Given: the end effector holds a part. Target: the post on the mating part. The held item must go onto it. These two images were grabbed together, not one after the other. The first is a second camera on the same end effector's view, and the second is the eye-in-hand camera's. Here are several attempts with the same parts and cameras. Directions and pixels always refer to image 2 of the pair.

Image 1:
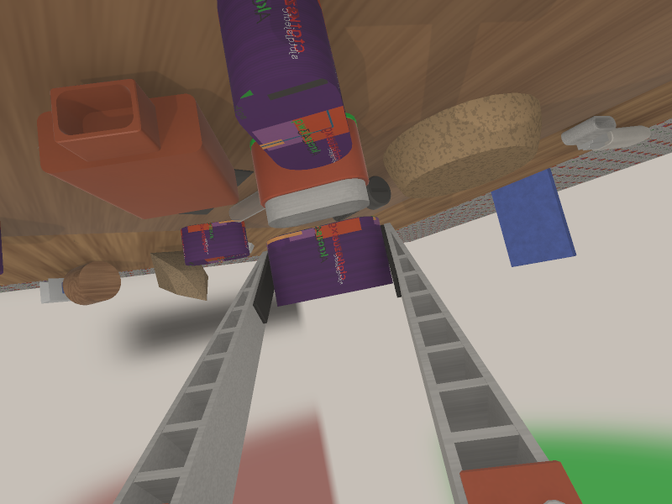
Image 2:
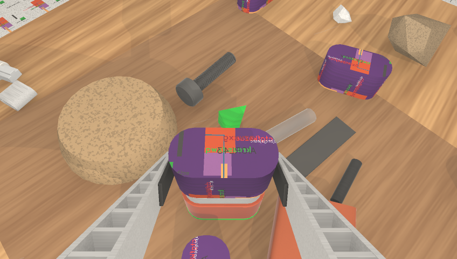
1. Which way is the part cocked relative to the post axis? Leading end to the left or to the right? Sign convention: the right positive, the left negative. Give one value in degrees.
0

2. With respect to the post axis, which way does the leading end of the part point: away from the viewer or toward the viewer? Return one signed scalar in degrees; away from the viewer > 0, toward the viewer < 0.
0

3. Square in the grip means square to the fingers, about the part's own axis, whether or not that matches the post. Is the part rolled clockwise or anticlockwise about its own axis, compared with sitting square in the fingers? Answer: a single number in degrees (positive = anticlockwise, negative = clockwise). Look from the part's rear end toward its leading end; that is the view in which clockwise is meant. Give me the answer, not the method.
0

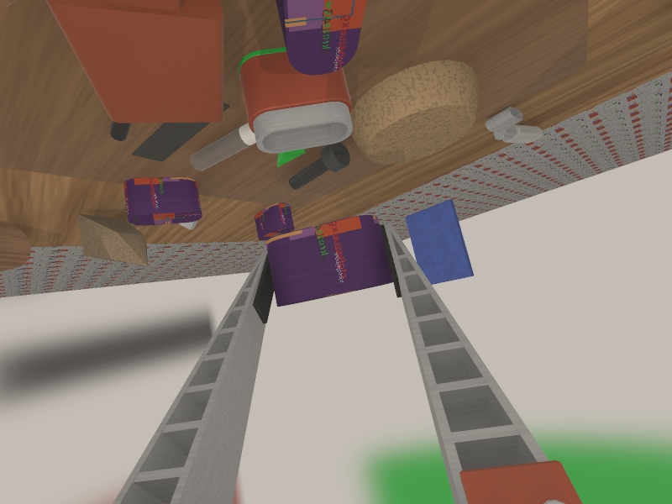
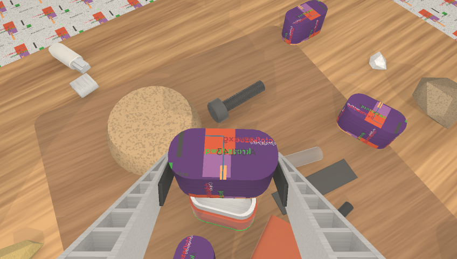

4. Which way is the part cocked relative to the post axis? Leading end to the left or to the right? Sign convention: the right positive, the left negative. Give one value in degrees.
0

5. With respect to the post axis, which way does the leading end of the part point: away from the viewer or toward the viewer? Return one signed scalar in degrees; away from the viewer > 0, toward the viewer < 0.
0

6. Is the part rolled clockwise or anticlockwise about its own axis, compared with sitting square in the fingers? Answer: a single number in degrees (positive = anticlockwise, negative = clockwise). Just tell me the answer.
-1

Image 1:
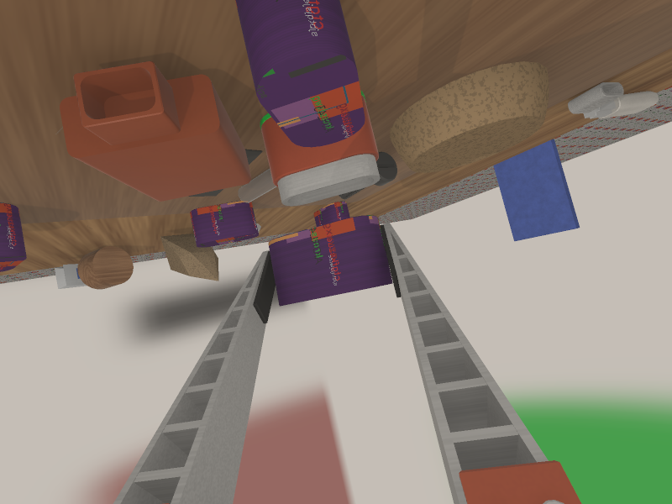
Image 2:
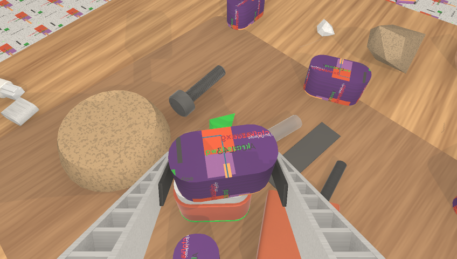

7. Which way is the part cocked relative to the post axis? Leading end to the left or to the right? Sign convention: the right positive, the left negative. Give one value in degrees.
-1

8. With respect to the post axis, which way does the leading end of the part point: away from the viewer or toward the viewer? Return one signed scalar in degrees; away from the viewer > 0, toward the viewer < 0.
4

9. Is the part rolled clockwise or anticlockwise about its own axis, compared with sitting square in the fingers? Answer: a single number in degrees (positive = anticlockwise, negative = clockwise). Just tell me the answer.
9

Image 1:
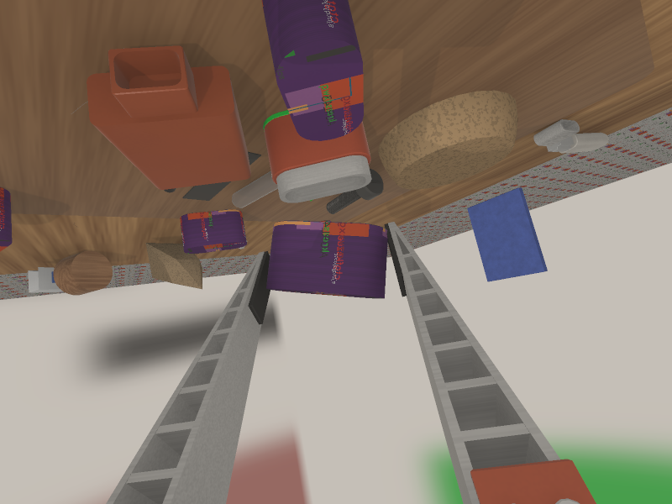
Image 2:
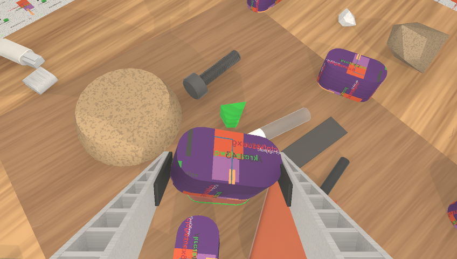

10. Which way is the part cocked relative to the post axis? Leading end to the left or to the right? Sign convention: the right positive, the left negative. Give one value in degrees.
-15

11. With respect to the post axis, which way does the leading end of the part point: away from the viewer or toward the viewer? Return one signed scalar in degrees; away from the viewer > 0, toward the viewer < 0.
4

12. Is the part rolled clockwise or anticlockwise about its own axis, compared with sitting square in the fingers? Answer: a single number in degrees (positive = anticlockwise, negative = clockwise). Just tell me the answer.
-2
